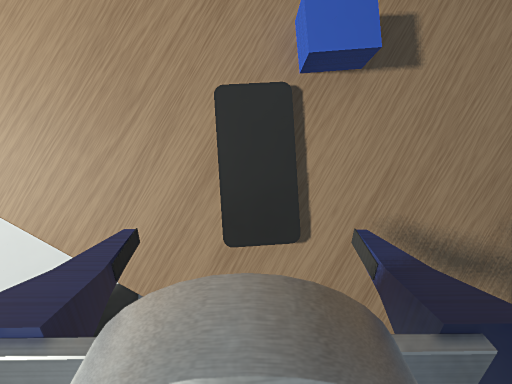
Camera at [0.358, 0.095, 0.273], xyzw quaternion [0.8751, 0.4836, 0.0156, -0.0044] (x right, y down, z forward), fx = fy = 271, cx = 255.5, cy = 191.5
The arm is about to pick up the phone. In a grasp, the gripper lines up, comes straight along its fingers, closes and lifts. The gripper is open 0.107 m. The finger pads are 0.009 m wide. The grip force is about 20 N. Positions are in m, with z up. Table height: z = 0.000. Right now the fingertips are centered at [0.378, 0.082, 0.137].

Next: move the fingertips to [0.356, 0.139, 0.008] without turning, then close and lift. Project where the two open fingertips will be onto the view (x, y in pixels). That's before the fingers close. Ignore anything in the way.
[229, 163] and [338, 164]

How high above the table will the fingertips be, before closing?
0.008 m

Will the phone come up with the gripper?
No
